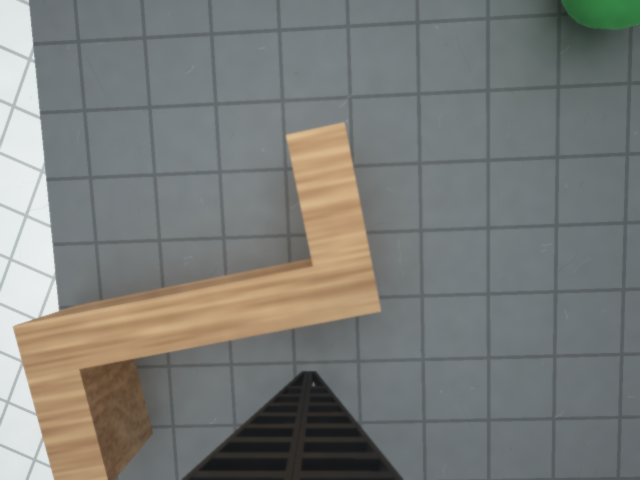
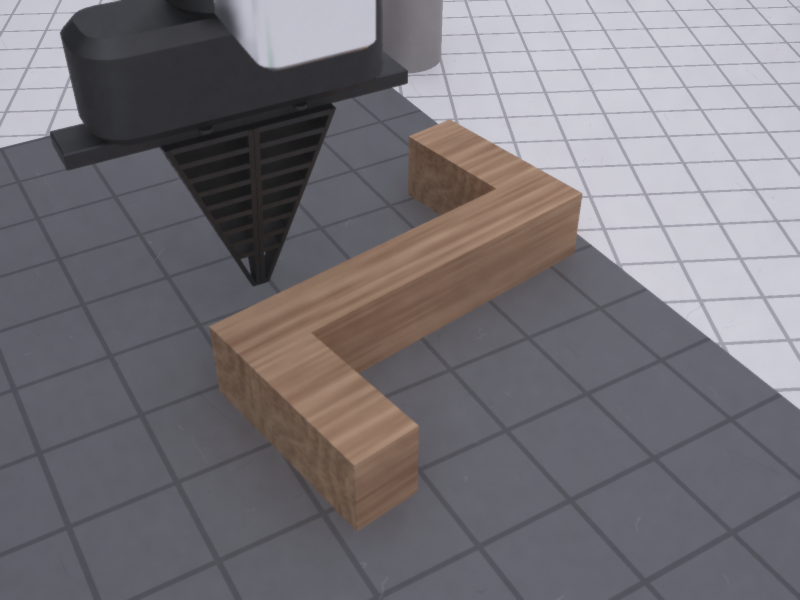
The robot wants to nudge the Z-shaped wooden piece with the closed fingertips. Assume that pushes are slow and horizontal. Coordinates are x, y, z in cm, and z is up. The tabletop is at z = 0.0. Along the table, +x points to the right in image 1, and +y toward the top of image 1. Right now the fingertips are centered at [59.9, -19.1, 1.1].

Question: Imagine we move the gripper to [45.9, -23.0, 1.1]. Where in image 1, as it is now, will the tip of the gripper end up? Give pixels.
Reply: [48, 442]

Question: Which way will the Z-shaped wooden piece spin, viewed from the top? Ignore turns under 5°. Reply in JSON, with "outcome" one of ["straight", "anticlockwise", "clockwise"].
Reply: {"outcome": "clockwise"}
